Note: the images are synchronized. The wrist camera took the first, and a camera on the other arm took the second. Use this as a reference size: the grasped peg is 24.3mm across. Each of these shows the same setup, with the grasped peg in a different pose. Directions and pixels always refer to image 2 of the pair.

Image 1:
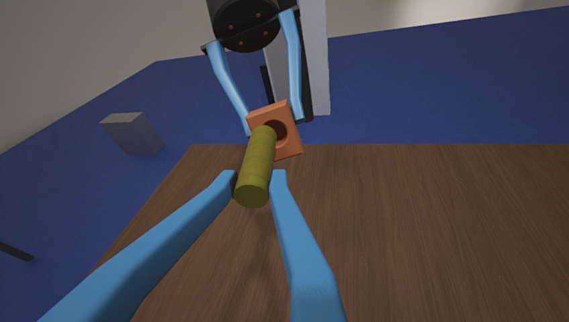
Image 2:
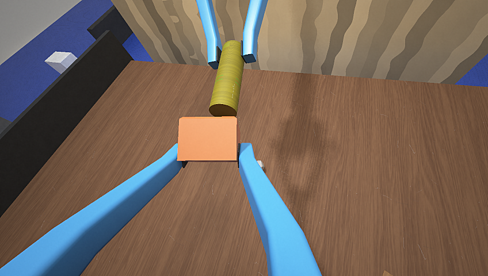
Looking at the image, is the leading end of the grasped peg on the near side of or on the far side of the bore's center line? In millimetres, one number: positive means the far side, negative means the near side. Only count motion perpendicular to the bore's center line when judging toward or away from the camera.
-4.7

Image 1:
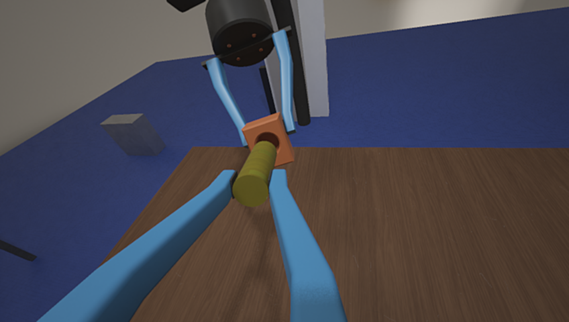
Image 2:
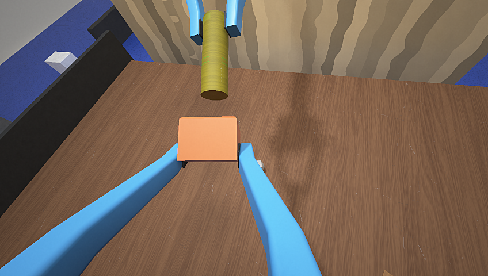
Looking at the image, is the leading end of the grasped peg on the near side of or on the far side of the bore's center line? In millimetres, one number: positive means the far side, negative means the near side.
0.0

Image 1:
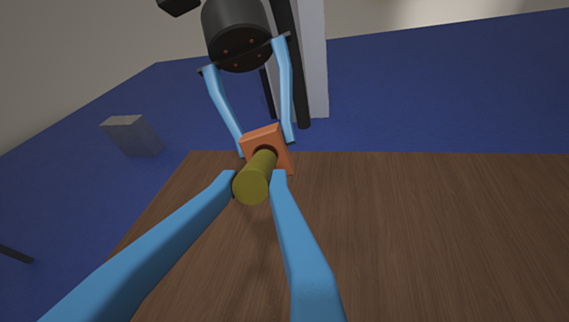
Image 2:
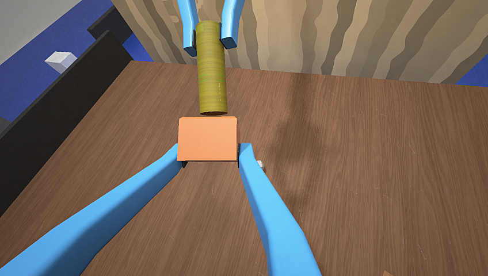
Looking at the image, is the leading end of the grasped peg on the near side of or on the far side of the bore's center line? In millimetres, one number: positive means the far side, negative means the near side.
0.5

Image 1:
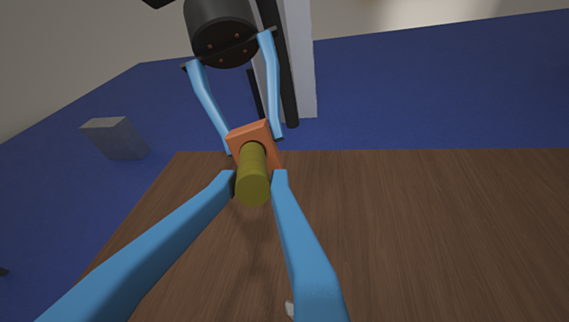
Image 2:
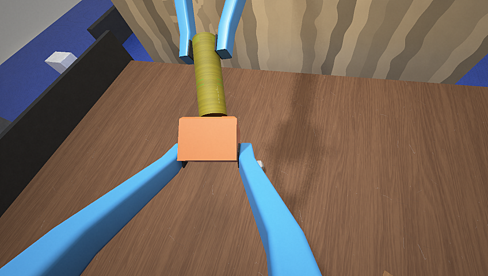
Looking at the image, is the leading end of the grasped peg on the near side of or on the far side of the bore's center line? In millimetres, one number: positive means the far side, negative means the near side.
-2.0
